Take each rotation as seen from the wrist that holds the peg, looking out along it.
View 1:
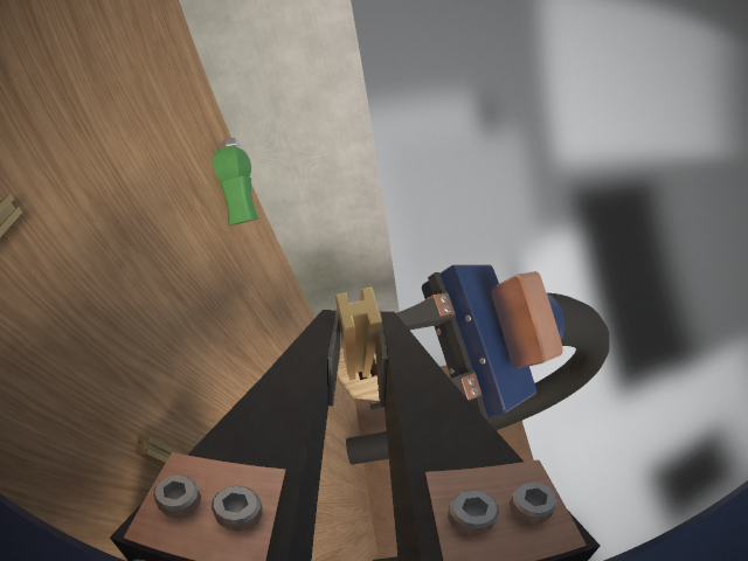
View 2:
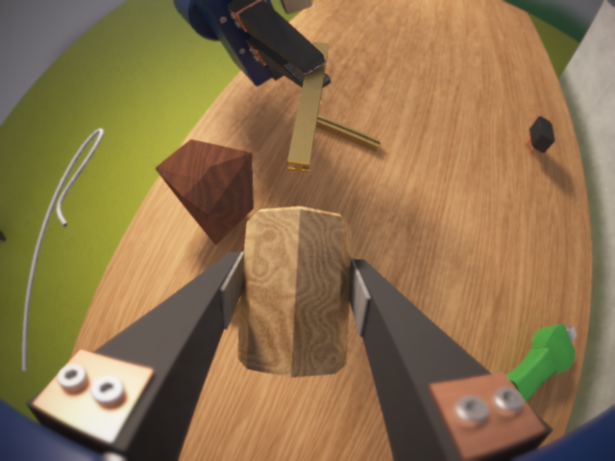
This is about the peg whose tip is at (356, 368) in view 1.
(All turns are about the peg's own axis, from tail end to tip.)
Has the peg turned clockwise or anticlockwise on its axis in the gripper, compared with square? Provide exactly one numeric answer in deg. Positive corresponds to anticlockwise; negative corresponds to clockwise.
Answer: 15
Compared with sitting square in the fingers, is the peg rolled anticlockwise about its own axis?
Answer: yes
